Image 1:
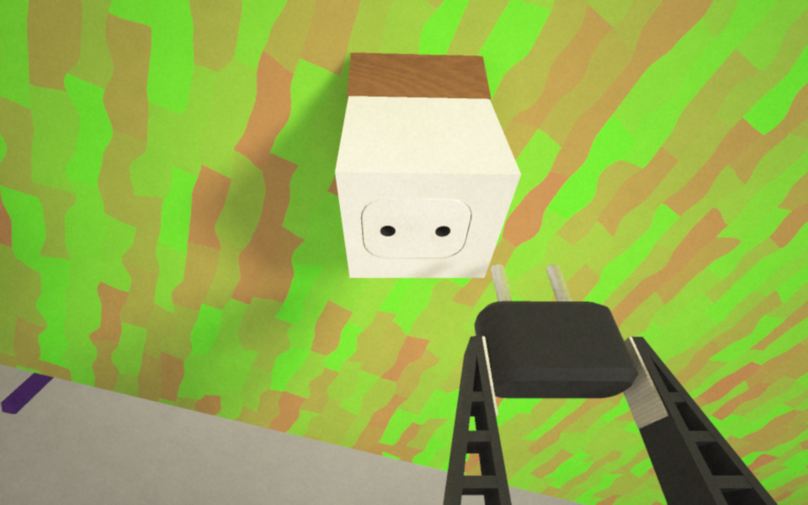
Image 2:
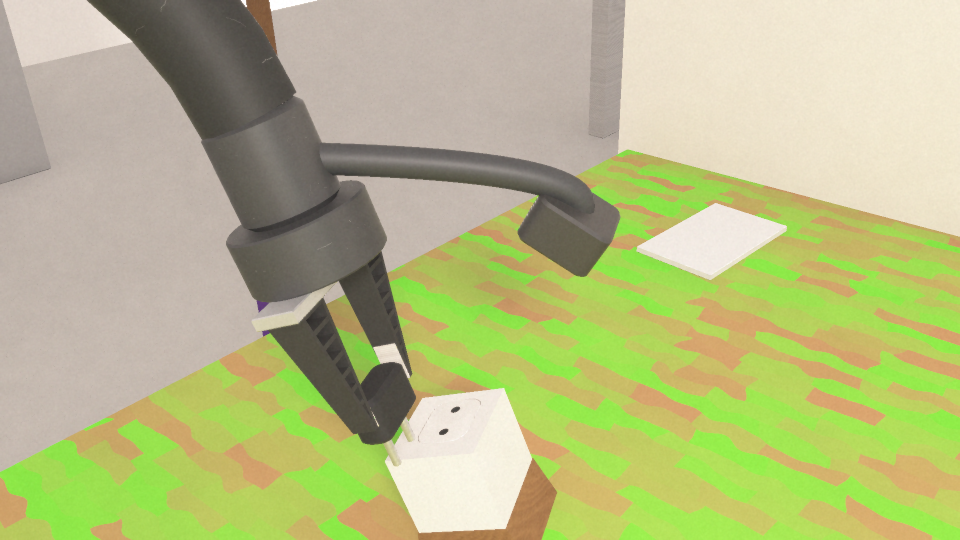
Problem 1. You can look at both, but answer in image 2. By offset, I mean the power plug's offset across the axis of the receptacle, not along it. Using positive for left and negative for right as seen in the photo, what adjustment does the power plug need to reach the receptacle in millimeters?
-26.9 mm
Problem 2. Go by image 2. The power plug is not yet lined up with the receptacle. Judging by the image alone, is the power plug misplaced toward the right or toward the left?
Toward the left
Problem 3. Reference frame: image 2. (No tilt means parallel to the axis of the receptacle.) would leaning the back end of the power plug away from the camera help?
no
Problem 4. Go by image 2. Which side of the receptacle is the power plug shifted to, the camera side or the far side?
The camera side, 27.0 mm.
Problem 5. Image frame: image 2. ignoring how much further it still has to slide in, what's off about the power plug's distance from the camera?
it's too close
